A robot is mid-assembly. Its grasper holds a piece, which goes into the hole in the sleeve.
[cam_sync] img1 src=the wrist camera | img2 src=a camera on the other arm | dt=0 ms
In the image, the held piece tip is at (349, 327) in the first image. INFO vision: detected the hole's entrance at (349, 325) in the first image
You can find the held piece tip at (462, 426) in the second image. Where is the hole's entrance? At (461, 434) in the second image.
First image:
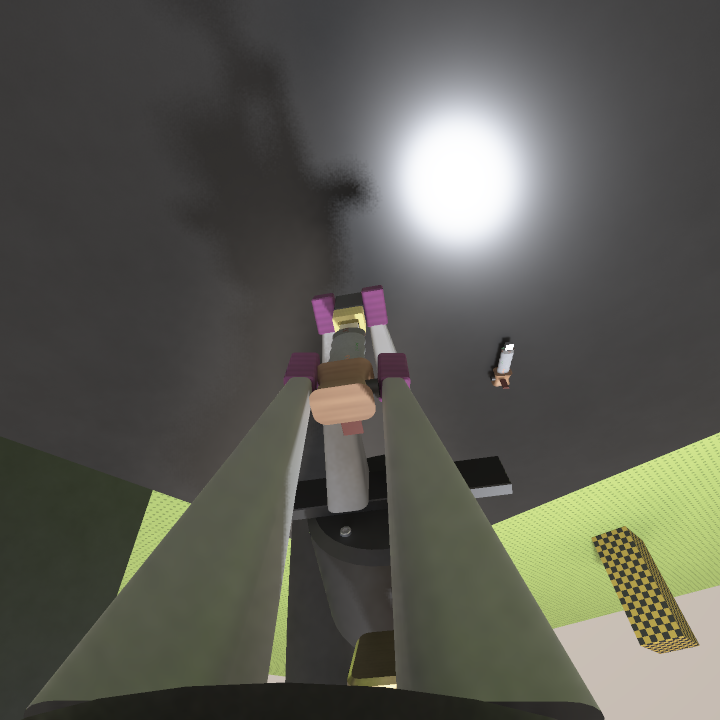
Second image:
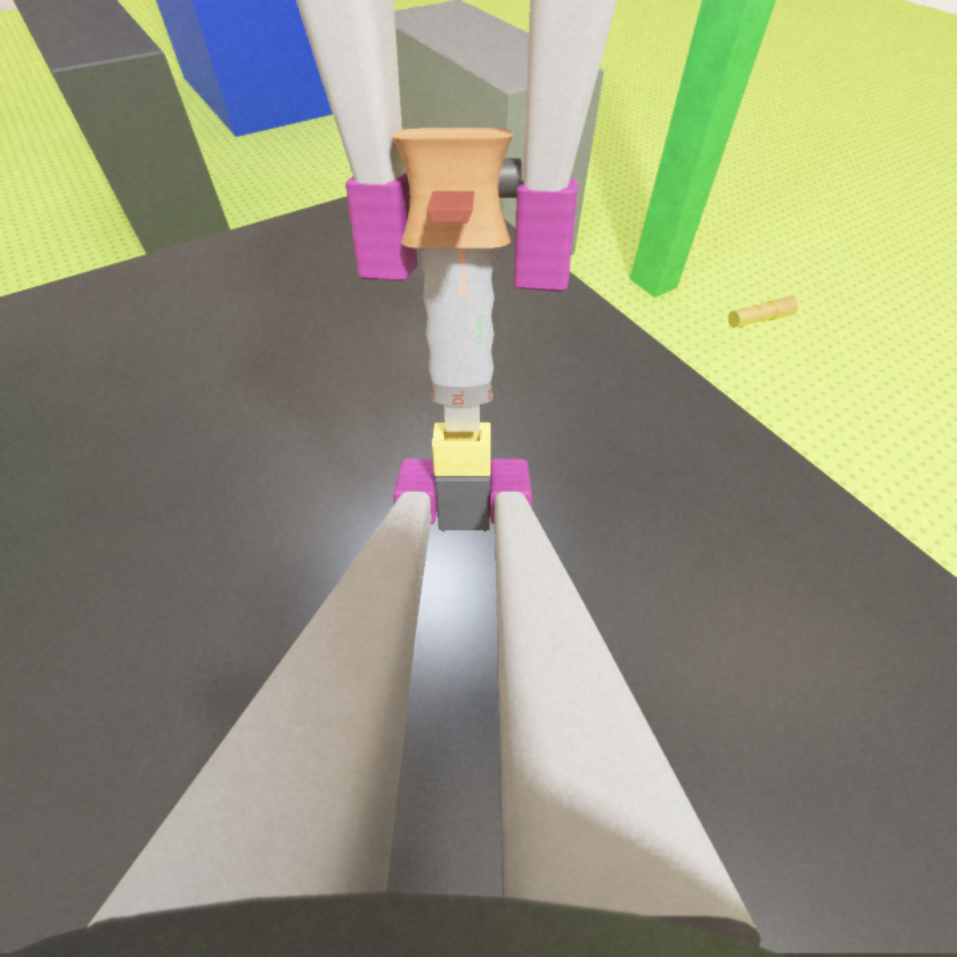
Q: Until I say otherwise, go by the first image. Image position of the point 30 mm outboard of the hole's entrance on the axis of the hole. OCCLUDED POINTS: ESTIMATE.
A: (346, 366)
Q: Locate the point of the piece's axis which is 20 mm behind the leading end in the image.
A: (347, 353)
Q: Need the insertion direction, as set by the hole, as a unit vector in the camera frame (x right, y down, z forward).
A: [0.00, -0.48, 0.88]
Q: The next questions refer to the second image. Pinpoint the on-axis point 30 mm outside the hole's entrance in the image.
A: (457, 284)
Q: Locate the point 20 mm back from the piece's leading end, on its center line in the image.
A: (459, 329)
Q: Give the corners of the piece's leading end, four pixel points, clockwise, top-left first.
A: (446, 421), (480, 420), (479, 431), (445, 431)
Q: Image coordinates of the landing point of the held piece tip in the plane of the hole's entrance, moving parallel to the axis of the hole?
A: (463, 434)
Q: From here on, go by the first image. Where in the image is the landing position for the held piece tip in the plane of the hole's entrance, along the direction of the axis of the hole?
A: (349, 325)
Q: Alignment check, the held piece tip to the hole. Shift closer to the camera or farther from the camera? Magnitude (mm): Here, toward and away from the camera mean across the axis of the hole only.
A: 0 mm
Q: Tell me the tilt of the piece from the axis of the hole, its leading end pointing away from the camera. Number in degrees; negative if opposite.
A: 1
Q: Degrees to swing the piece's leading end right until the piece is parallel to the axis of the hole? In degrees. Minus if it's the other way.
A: 0
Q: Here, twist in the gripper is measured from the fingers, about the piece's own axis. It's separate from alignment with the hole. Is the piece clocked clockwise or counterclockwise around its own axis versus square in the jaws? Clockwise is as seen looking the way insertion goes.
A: Counterclockwise
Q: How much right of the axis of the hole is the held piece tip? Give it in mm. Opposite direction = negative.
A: 0
